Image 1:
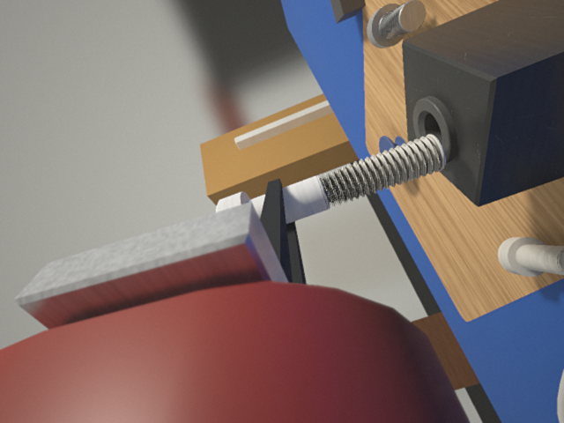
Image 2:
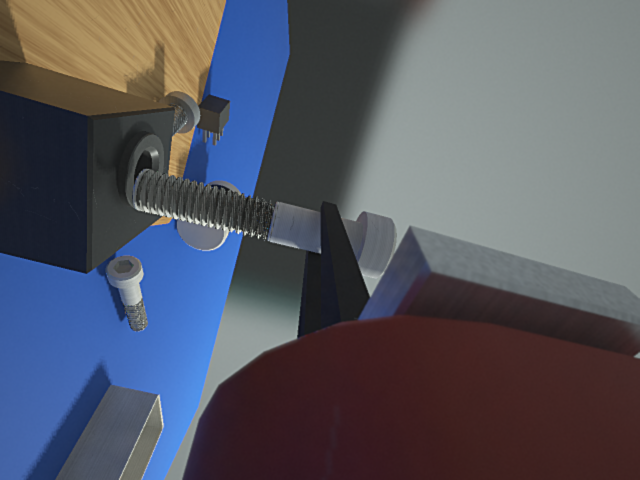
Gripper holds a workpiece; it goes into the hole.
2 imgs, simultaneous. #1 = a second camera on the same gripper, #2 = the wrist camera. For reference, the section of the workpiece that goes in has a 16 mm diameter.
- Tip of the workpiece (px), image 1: (436, 152)
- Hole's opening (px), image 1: (429, 133)
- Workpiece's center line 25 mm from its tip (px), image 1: (376, 173)
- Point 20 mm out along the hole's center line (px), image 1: (386, 149)
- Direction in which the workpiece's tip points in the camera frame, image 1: [0.93, -0.33, -0.14]
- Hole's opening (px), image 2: (147, 172)
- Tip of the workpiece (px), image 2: (142, 189)
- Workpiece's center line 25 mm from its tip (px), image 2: (211, 206)
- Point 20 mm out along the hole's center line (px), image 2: (197, 185)
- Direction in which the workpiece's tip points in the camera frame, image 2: [-0.96, -0.23, -0.14]
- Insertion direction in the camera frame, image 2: [-0.96, -0.26, -0.10]
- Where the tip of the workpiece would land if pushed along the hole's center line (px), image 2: (125, 184)
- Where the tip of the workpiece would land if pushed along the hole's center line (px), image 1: (450, 146)
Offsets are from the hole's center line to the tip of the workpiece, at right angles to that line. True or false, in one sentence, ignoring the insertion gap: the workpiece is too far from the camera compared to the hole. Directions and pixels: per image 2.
False, it is not too far from the camera.
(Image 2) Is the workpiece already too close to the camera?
Yes
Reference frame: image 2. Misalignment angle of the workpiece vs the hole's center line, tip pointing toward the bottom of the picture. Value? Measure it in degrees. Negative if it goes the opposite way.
2
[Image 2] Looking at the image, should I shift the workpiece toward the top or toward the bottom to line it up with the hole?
Shift it toward the top of the image.
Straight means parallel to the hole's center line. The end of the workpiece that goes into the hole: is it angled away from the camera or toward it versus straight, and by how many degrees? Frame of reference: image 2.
Toward the camera, 2°
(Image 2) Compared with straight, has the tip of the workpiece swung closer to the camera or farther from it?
closer
